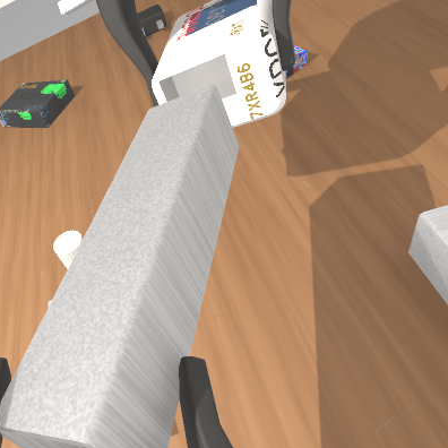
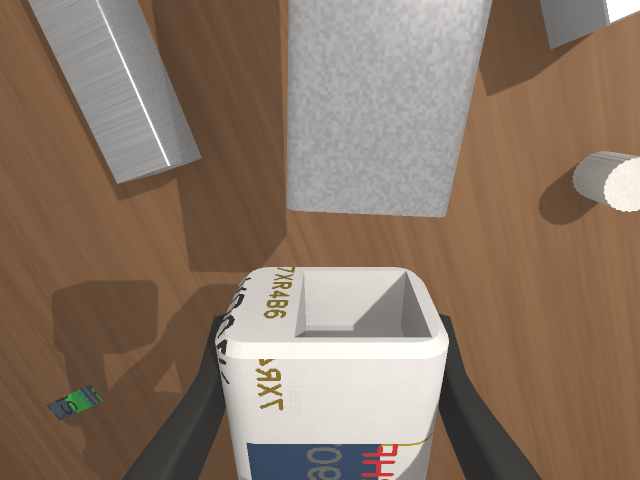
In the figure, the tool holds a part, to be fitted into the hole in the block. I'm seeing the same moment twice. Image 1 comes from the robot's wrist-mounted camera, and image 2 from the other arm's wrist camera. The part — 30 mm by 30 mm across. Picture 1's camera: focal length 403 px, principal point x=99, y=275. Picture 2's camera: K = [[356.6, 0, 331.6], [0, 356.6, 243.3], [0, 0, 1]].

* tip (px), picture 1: x=192, y=129
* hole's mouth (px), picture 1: x=201, y=99
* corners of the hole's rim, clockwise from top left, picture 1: x=158, y=81, x=224, y=53, x=243, y=117, x=181, y=137
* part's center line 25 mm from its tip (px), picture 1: x=179, y=166
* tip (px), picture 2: x=359, y=189
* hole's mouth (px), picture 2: x=358, y=299
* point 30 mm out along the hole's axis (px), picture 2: x=362, y=186
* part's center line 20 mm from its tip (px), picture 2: x=369, y=90
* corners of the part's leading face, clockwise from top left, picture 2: x=294, y=168, x=410, y=175, x=449, y=217, x=285, y=210
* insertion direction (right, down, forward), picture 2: [0.00, 0.91, 0.41]
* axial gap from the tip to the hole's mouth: 30 mm
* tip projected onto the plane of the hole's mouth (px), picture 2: x=355, y=304
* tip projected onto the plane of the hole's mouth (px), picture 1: x=201, y=94
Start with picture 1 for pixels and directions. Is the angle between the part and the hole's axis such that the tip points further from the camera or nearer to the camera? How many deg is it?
1° nearer
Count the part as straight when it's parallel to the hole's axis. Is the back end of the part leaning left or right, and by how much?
Left, 4°
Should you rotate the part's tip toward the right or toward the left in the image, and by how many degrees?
Toward the left, 4°
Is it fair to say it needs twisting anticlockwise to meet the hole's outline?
No
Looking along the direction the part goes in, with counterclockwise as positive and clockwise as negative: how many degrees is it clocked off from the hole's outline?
3°
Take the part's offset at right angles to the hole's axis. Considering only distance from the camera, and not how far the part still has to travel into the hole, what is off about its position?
It is too close to the camera
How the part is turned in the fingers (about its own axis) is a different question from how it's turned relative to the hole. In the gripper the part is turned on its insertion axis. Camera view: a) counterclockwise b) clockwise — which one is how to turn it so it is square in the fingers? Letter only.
b
